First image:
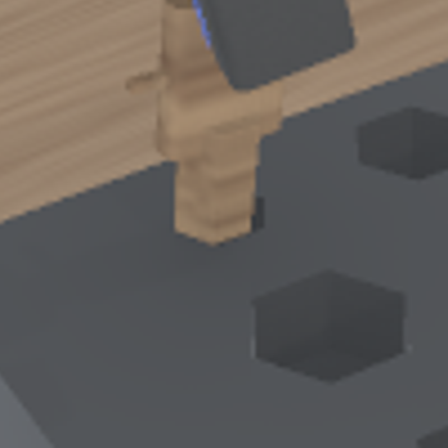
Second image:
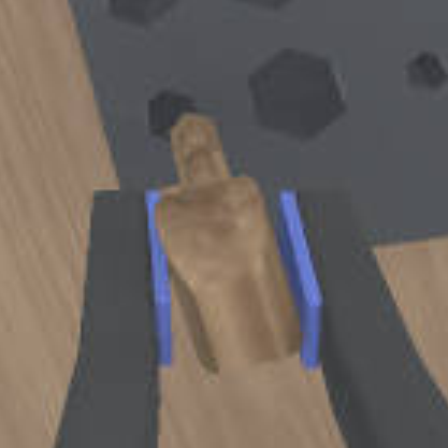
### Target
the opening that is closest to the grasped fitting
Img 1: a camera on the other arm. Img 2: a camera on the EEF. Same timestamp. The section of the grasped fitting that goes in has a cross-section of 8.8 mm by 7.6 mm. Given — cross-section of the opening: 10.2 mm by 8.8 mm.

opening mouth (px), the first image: x=221, y=214
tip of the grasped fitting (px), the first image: x=211, y=219
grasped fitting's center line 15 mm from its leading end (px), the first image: x=221, y=95
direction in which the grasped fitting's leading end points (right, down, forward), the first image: [-0.12, 0.74, 0.66]
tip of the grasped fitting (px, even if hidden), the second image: x=194, y=136
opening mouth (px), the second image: x=171, y=116
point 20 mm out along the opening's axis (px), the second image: x=176, y=185
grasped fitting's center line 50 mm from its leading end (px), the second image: x=239, y=318
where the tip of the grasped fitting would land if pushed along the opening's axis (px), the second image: x=193, y=127
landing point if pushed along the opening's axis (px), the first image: x=213, y=239
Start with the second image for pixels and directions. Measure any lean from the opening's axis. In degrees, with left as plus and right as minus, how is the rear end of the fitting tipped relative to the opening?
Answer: -3°
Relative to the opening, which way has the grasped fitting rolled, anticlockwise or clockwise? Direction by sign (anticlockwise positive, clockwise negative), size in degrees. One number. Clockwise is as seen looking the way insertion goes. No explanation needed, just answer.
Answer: 3
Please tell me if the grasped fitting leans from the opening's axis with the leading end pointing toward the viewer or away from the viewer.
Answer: away
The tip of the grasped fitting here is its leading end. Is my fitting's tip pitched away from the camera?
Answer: Yes.
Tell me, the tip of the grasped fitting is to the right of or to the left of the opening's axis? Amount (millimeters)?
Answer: right, 4 mm
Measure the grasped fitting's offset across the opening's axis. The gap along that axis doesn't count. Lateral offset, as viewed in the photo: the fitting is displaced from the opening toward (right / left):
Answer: Right
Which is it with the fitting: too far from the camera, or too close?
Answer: Too far from the camera, 2 mm.
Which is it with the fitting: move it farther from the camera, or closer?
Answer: Move it closer to the camera, 2 mm.
